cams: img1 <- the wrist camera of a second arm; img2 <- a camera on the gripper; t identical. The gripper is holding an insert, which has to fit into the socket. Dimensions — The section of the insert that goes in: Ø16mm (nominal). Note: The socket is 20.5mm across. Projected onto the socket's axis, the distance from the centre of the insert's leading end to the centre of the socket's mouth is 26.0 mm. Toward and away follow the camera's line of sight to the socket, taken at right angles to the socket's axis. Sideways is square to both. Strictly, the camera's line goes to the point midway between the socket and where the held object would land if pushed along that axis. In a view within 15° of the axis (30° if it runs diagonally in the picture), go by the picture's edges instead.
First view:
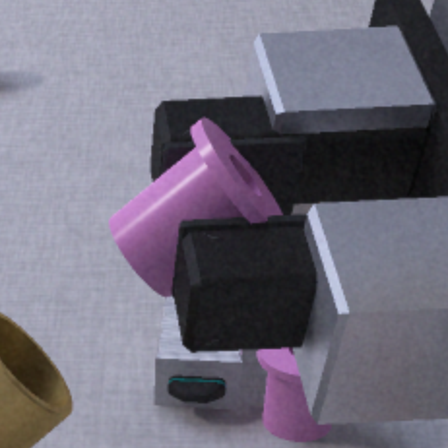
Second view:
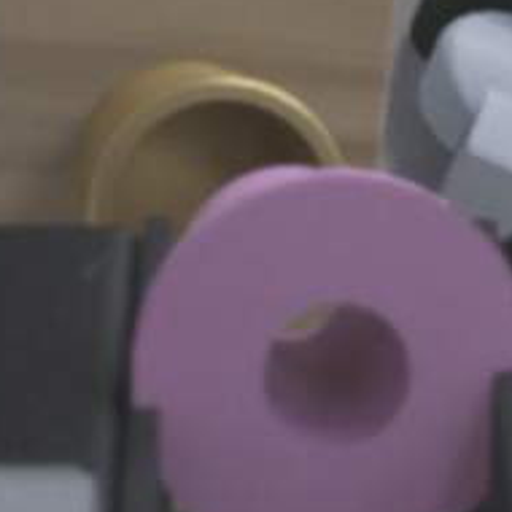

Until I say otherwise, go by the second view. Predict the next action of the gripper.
Swing the insert's back end 6° to the right, pivoting on its leading end. Then push it straight in.
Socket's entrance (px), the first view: (25, 360)
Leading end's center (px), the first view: (141, 256)
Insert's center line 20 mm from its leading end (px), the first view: (243, 176)
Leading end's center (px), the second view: (288, 279)
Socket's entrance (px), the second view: (222, 210)
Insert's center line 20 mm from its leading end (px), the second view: (336, 373)
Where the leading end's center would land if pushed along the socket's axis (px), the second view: (223, 211)
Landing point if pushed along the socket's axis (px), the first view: (26, 360)
